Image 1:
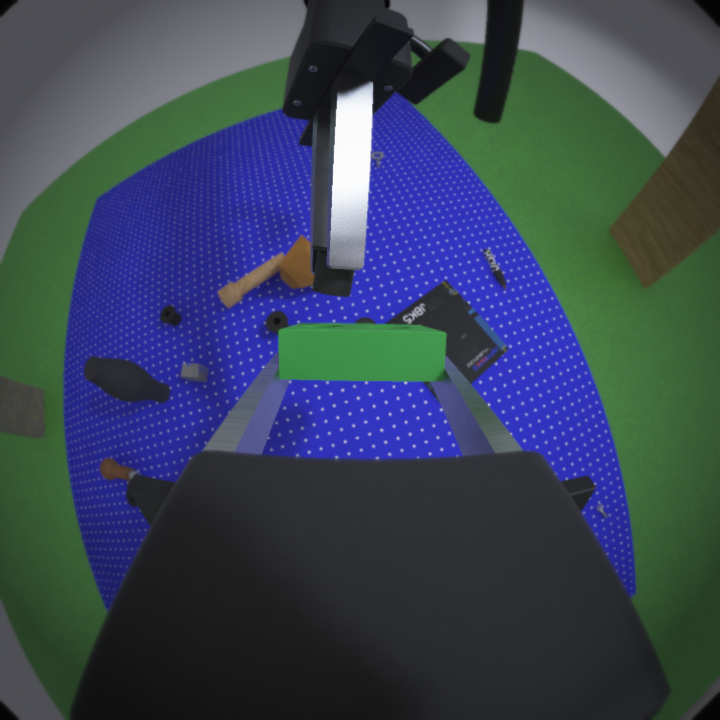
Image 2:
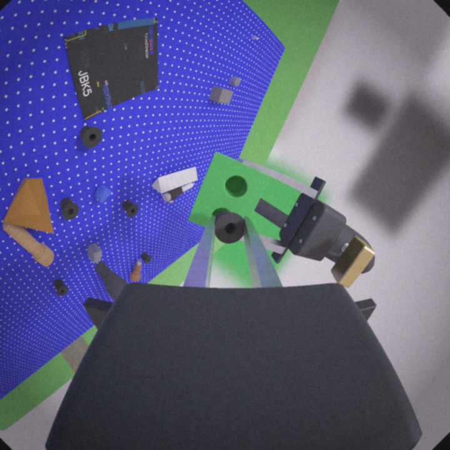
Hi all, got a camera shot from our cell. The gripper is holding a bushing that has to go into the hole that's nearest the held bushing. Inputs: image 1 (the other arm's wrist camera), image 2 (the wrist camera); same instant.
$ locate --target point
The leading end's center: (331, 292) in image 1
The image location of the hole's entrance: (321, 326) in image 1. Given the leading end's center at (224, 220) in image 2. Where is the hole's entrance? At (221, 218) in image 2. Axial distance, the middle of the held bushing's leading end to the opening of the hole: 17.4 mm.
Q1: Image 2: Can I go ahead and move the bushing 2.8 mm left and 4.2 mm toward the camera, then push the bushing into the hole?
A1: No. That move goes the wrong way. Tilt the bushing's rear end 13° left and 5° away from the camera, pivoting on its leading end. Move the bushing 2.8 mm left and 4.2 mm away from the camera. Then guide it straight in.
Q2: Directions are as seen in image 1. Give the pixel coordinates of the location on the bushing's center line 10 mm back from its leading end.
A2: (334, 273)
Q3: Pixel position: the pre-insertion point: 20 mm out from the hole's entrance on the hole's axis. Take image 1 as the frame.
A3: (321, 287)
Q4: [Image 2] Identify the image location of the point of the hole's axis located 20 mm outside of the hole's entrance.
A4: (221, 225)
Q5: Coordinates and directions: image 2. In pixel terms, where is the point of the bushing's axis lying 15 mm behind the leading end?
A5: (228, 225)
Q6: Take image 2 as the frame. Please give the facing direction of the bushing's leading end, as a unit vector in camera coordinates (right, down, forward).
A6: [-0.21, -0.30, 0.93]
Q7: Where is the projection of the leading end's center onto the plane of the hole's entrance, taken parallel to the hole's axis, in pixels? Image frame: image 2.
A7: (224, 214)
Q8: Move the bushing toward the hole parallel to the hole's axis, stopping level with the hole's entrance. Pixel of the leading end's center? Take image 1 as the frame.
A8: (330, 326)
